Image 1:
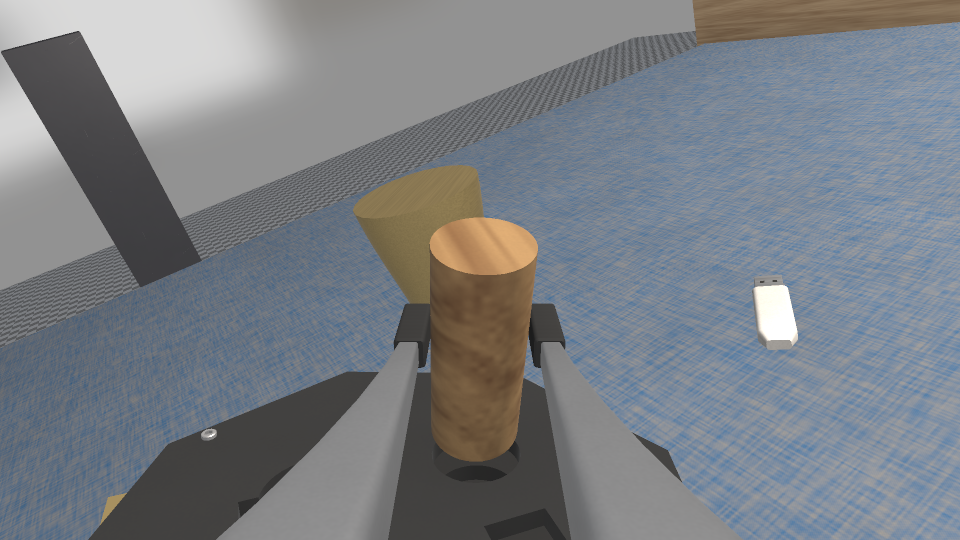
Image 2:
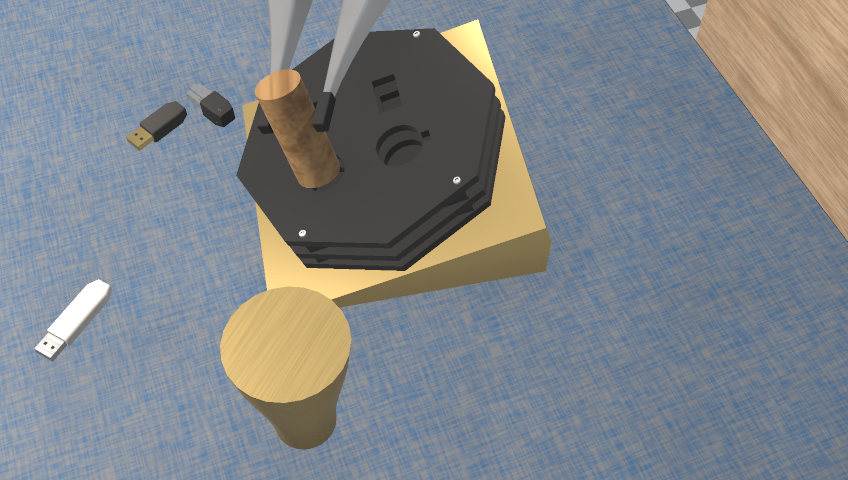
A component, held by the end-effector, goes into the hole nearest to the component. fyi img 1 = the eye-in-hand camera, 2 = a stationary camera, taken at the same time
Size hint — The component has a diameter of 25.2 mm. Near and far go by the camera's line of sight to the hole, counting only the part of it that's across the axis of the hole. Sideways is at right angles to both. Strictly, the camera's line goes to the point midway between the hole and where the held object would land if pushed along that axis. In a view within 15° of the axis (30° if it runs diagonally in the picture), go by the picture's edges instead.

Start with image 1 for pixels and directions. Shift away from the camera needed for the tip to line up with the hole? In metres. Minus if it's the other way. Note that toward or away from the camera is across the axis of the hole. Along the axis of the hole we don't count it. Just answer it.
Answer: -0.0043
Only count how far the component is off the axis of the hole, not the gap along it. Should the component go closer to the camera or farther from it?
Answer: Closer
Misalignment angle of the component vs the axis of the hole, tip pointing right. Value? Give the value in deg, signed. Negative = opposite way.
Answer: -2
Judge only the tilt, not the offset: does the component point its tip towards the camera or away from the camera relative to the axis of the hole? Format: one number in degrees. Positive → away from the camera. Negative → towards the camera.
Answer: 14
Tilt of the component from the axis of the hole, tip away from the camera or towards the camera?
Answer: away
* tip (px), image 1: (474, 425)
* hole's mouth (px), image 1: (476, 452)
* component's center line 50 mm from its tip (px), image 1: (481, 287)
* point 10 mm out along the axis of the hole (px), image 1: (475, 423)
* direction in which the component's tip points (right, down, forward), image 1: [-0.04, 0.83, 0.56]
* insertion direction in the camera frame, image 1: [0.00, 0.94, 0.34]
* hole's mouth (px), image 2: (323, 171)
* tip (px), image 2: (318, 172)
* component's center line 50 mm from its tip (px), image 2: (286, 103)
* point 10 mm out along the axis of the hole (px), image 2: (317, 162)
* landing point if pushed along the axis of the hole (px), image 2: (322, 178)
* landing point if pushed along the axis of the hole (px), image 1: (474, 443)
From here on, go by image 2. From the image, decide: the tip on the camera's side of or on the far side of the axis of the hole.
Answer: camera's side
